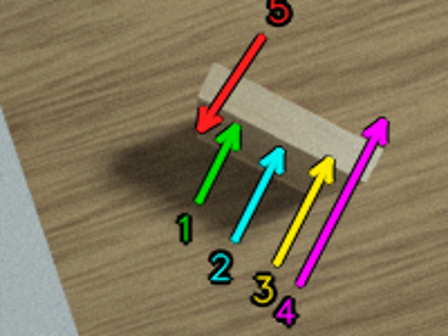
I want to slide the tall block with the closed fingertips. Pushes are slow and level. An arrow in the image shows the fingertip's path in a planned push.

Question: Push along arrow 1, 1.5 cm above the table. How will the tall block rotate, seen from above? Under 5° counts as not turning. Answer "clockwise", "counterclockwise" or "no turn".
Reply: clockwise
